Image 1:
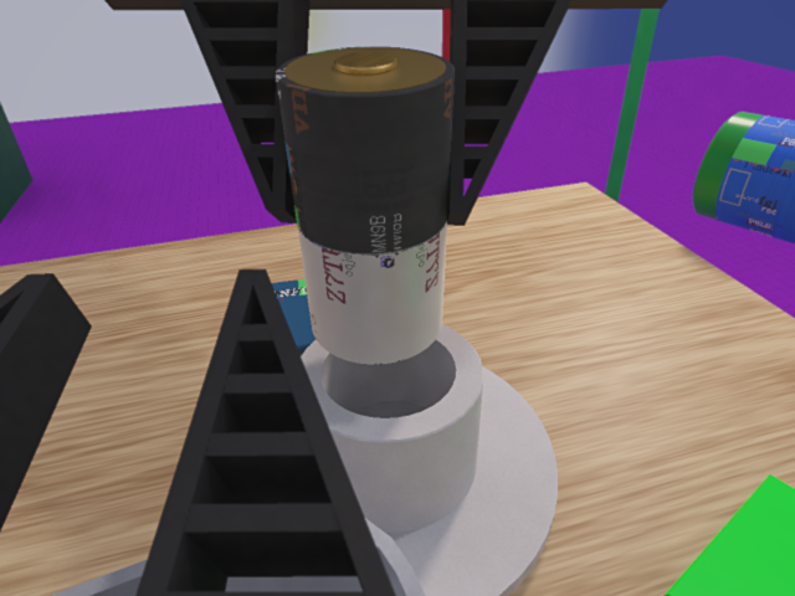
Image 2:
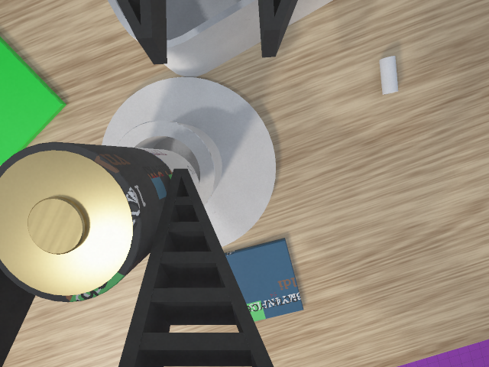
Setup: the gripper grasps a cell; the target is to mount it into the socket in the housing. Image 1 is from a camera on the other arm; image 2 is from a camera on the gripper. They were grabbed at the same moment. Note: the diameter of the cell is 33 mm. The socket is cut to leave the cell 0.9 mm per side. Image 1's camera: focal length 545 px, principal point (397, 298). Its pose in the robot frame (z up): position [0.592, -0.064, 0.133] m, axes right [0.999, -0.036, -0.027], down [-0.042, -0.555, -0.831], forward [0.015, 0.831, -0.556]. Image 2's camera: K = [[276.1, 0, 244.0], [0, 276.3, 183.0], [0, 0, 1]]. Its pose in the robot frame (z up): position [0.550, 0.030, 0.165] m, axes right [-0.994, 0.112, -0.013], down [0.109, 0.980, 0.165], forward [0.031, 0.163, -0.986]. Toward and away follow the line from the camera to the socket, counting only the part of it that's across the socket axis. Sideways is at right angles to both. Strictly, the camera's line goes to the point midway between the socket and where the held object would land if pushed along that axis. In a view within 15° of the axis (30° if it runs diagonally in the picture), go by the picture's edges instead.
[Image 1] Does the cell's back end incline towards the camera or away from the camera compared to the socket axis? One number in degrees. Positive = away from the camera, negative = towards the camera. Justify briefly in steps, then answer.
Leading end at (377, 319)
50 mm back along its center line: (368, 125)
If it were straight, that would be at (365, 119)
The difference has a component of 5.0 px towards the camera
At about 1.44 px/mm, that's 5.0 / 1.44 = 3.5 mm
Its back end leans asin(3.5 / 50) = 4° that way, so its leading end points away from the camera
=> -4

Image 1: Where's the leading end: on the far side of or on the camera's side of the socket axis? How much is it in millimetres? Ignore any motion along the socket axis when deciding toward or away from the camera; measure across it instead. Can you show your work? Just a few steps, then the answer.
Image 1: leading end at (377, 319), socket at (388, 368)
Image 2: leading end at (161, 188), socket at (162, 174)
Let g be the gap along the axis, d the offset away from image 1's camera, and s the offset to the right in image 1
s ≈ -2.3 mm
In image 1 it looks 12.4 mm out along the axis: 0.75 g + 0.66 d + 0.01 s = 12.4
In image 2 it looks 5.3 mm across the axis (down is positive): 0.96 d - 0.27 s = 5.3
Solving: g = 12.3 mm, d = 4.9 mm
=> Far side, 4.9 mm

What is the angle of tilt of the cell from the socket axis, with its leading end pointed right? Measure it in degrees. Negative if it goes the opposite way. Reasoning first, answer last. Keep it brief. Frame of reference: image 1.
Leading end at (377, 319)
50 mm back along its center line: (368, 125)
If it were straight, that would be at (365, 119)
The difference has a component of 2.7 px right
At about 5.01 px/mm, that's 2.7 / 5.01 = 0.5 mm
Its back end leans asin(0.5 / 50) = 1° that way, so its leading end points left
=> -1

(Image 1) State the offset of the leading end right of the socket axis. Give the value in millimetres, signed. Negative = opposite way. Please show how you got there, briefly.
Leading end at (377, 319), socket at (388, 368)
Gap along the axis ≈ 12.2 mm
Pushed straight in, it lands at (379, 356)
Its miss has a component of 8.7 px left
Scale that way ≈ 3.81 px/mm
Offset = 8.7 / 3.81 = 2.3 mm
=> -2.3
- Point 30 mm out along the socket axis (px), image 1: (383, 268)
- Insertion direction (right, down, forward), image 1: [0.03, 0.83, 0.56]
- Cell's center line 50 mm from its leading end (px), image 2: (91, 213)
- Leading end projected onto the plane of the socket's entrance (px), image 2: (169, 184)
